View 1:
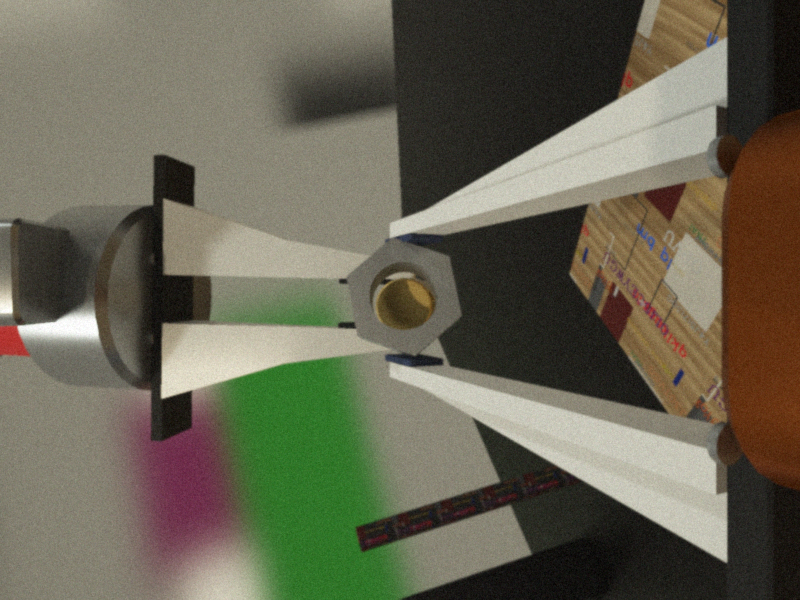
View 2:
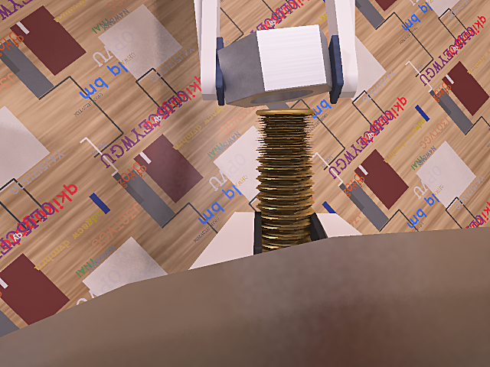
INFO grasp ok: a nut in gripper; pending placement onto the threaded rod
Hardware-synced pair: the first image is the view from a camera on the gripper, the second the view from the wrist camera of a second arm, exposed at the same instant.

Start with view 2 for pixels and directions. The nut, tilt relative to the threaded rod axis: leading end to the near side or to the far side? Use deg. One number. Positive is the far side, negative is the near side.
-3
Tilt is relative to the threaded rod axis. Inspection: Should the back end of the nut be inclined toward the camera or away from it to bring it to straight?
The back end should be inclined 3° toward the camera.
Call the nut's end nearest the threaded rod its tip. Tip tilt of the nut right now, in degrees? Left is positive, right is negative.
-8°
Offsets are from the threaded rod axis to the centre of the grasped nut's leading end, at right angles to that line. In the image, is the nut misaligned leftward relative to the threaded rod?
Yes
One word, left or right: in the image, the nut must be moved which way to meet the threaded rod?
right
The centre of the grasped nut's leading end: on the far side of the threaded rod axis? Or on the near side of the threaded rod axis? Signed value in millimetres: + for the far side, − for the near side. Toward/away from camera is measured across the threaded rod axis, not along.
+0.4
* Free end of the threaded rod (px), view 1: x=403, y=306
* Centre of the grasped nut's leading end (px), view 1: x=404, y=303
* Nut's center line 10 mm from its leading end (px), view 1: x=403, y=298
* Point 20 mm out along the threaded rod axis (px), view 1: x=398, y=307
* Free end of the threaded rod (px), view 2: x=284, y=109
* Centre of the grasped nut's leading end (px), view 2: x=281, y=97
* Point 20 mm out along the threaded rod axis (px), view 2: x=284, y=46
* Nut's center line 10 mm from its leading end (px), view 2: x=276, y=66
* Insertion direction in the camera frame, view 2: [0.02, 0.99, 0.14]
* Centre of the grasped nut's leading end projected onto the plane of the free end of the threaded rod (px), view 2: x=281, y=110
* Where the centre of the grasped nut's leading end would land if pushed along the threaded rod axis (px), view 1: x=404, y=302
